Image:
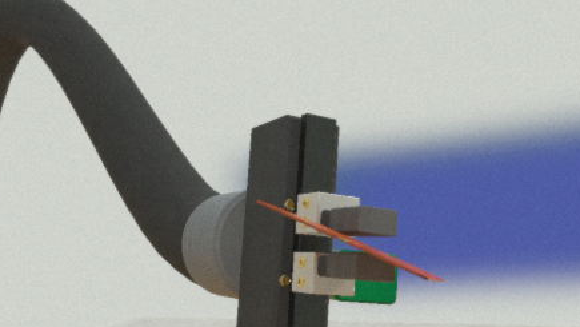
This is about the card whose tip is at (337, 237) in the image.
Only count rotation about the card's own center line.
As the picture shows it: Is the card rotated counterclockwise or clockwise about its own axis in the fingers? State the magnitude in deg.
clockwise, 21.3°
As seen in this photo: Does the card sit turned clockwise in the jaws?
yes
